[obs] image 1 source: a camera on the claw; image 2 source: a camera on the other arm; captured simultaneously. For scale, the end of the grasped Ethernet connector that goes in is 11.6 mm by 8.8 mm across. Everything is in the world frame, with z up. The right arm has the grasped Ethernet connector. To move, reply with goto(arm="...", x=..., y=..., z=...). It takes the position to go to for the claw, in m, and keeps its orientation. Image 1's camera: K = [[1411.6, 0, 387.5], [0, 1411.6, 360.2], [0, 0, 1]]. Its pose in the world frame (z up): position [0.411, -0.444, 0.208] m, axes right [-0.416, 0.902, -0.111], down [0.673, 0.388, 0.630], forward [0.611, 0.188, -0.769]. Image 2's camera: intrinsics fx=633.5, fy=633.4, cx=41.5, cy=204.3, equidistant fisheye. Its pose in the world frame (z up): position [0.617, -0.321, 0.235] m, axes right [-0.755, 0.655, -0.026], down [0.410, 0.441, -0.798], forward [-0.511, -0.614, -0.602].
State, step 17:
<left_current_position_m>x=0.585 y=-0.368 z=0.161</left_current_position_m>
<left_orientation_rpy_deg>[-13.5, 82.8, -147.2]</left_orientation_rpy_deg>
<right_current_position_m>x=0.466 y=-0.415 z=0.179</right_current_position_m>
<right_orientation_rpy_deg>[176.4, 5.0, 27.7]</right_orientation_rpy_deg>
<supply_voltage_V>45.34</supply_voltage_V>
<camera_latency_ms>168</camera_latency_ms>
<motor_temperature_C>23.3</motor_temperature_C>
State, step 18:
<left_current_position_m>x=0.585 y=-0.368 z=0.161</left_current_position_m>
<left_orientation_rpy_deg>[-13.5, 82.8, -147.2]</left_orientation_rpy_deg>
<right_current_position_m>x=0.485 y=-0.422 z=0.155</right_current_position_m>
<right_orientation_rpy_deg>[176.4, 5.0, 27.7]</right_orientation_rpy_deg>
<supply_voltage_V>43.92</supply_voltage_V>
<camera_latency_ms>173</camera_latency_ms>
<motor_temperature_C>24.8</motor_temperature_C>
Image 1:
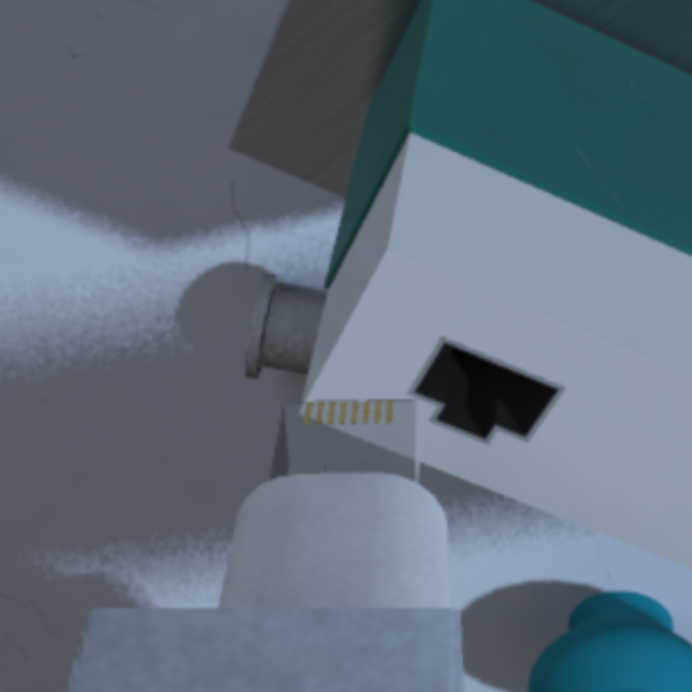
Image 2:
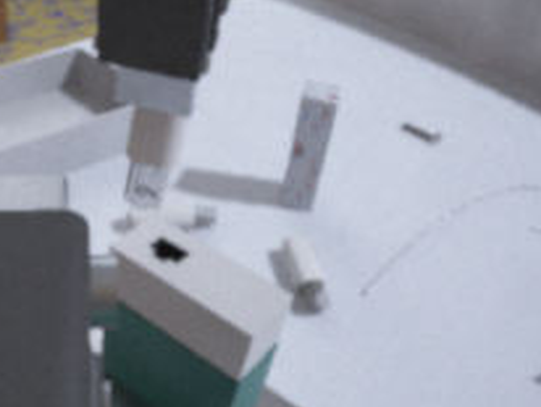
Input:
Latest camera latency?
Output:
173 ms
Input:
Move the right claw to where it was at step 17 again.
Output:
goto(arm="right", x=0.466, y=-0.415, z=0.179)
